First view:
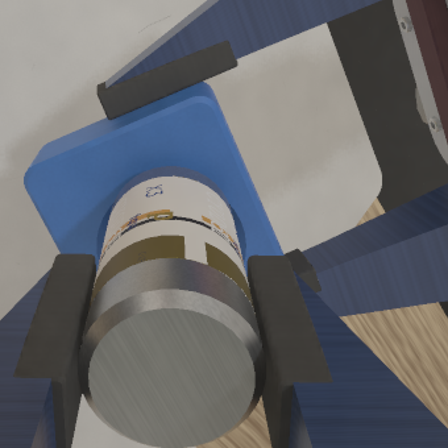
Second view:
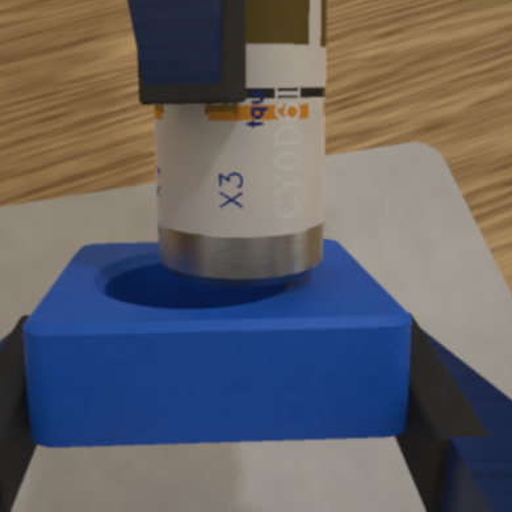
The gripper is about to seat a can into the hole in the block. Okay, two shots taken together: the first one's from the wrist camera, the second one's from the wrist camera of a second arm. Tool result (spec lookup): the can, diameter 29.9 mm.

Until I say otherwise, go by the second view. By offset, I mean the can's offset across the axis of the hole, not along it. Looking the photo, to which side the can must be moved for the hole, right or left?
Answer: Left

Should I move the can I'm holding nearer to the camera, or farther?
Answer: I should move it farther.

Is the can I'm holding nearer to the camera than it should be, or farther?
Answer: It's nearer than it should be.
